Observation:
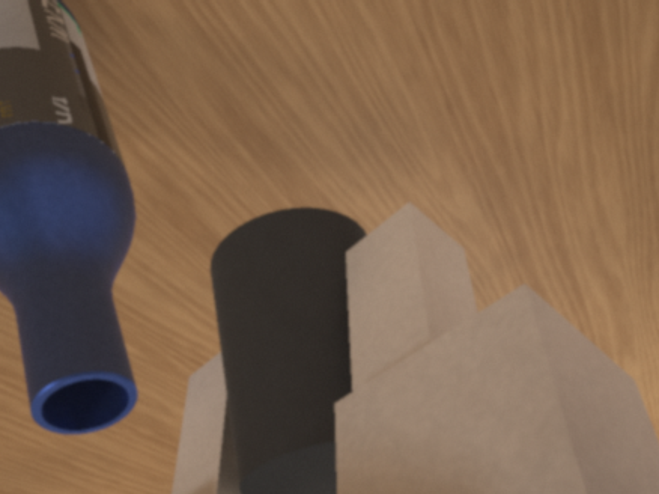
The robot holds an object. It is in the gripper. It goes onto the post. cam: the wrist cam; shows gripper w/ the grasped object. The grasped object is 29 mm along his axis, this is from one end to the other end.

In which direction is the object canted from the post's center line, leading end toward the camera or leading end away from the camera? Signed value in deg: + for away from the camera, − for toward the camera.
-7

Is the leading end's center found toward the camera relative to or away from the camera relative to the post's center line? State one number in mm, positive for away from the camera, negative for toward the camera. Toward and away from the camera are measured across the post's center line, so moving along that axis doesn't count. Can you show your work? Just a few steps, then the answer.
Leading end at (290,260), post at (86,405)
Gap along the axis ≈ 2.3 mm
Pushed straight on, it lands at (284,247)
Its miss has a component of 91.9 px toward the camera
Scale that way ≈ 4.63 px/mm
Offset = 91.9 / 4.63 = 19.8 mm
Answer: -19.8

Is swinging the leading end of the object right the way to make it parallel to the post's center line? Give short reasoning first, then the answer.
Leading end at (290,260)
20 mm back along its center line: (318,400)
If it were straight, that would be at (349,382)
The difference has a component of 31.2 px left
At about 8.68 px/mm, that's 31.2 / 8.68 = 3.6 mm
Its tail end leans asin(3.6 / 20) = 10° that way, so its leading end points right
Answer: no

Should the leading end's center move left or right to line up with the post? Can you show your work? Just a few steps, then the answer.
Leading end at (290,260), post at (86,405)
Gap along the axis ≈ 2.3 mm
Pushed straight on, it lands at (284,247)
Its miss has a component of 237.0 px right
Scale that way ≈ 7.37 px/mm
Offset = 237.0 / 7.37 = 32.2 mm
Answer: left
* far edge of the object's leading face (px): (294,303)
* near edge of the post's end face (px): (69,377)
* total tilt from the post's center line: 13°
